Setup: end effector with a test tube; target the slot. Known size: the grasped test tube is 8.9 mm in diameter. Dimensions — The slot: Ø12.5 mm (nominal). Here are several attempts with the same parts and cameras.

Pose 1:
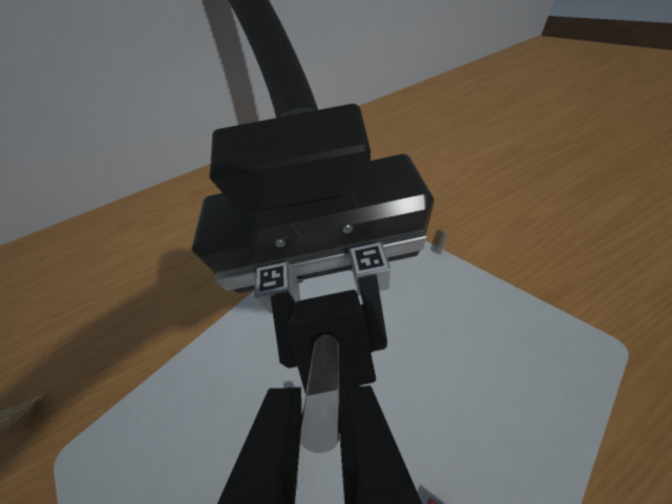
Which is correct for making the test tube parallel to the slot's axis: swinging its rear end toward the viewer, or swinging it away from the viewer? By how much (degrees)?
Away, 2°

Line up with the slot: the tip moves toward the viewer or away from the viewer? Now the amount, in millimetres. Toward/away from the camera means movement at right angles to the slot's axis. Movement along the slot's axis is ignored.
Away, 6.5 mm
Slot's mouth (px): (324, 347)
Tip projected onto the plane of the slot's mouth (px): (327, 332)
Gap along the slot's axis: 8.5 mm

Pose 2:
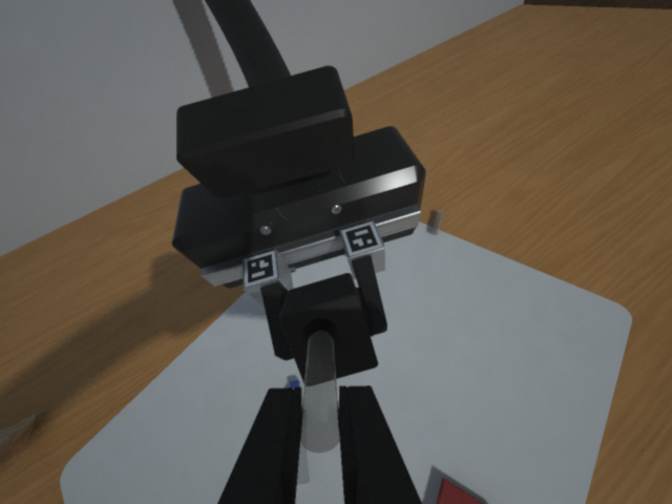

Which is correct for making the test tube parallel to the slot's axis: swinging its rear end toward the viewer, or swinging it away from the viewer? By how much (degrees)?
0°

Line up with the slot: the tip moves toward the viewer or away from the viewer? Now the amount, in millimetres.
0.0 mm
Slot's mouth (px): (320, 334)
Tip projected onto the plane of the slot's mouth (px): (320, 334)
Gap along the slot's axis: 3.9 mm

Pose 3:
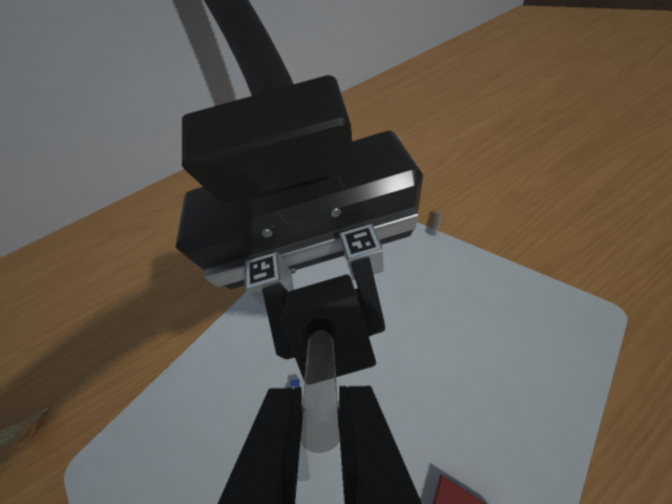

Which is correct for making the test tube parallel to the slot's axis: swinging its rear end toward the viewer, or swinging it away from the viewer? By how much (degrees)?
0°

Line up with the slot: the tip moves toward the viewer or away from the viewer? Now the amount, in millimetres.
Away, 1.8 mm
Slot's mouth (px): (320, 334)
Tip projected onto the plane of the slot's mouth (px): (320, 330)
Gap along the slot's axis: 6.7 mm

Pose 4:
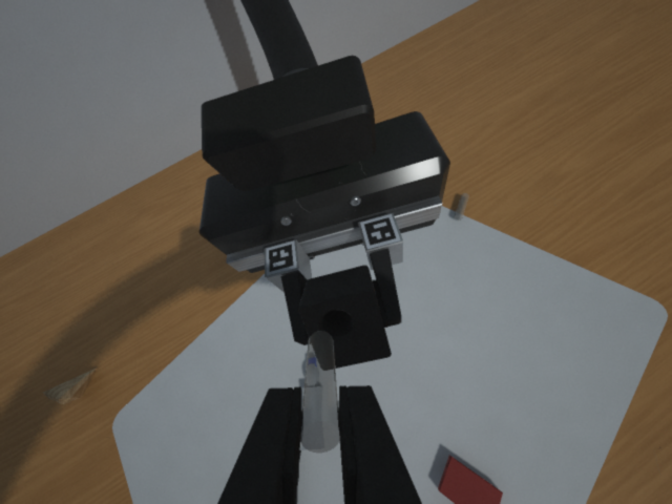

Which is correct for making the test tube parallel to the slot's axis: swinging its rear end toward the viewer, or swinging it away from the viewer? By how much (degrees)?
Away, 5°
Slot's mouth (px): (337, 325)
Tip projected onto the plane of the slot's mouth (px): (322, 324)
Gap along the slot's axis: 9.4 mm

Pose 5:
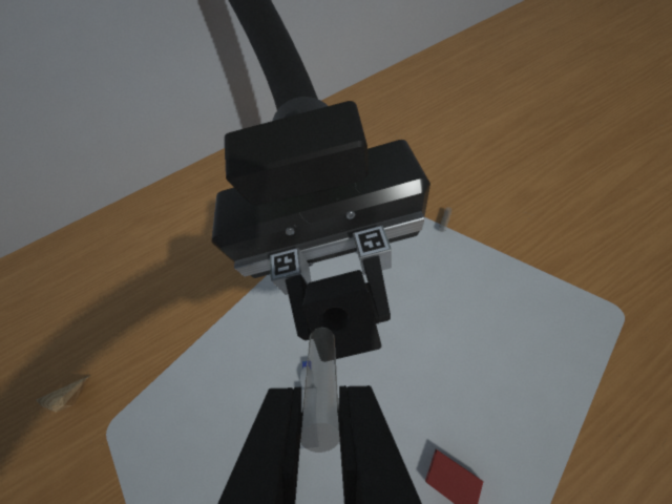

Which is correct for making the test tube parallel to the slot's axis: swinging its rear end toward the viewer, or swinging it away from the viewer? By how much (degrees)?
0°

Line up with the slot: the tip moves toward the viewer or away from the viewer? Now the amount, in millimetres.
Away, 8.4 mm
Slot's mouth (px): (335, 320)
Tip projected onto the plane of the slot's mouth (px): (324, 303)
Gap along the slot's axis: 23.7 mm

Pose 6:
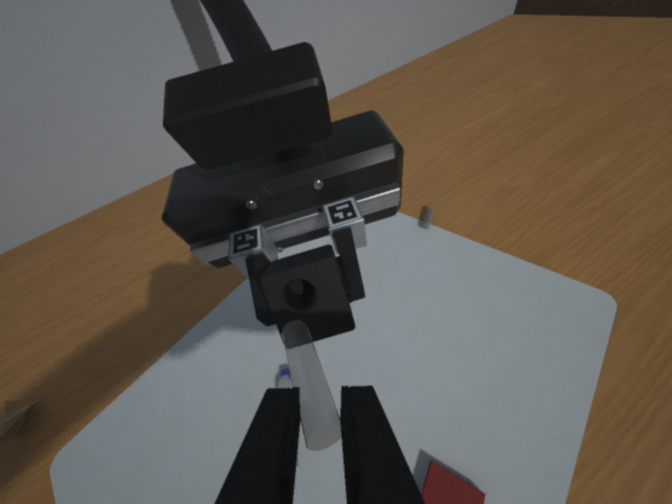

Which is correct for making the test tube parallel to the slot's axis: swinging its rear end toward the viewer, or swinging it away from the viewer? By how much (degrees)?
Toward, 9°

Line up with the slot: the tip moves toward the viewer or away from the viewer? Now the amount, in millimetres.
Toward, 6.7 mm
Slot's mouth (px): (299, 295)
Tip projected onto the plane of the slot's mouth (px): (298, 311)
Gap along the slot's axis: 13.3 mm

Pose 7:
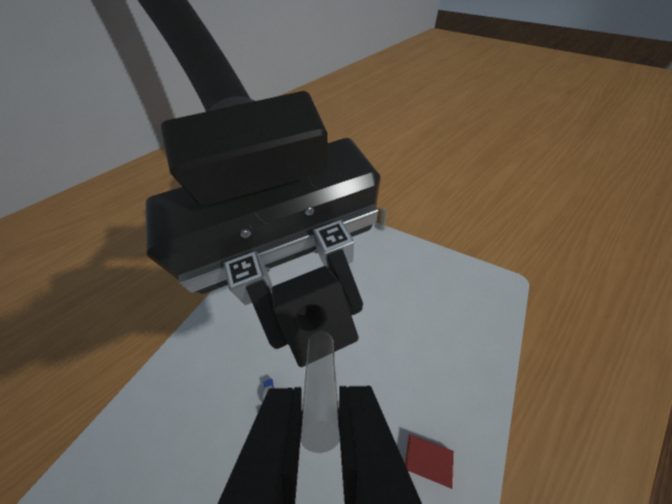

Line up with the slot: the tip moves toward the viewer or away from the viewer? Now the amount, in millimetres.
Away, 2.0 mm
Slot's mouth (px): (310, 319)
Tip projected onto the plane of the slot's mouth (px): (310, 314)
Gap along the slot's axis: 19.7 mm

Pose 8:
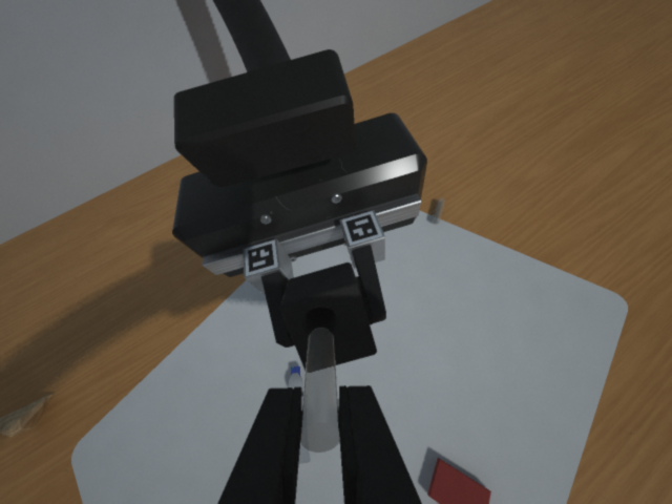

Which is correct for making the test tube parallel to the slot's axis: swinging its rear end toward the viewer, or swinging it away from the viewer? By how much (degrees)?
0°

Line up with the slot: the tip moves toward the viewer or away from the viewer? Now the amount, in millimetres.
Toward, 1.6 mm
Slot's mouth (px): (321, 322)
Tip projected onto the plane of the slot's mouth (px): (321, 326)
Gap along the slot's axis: 6.6 mm
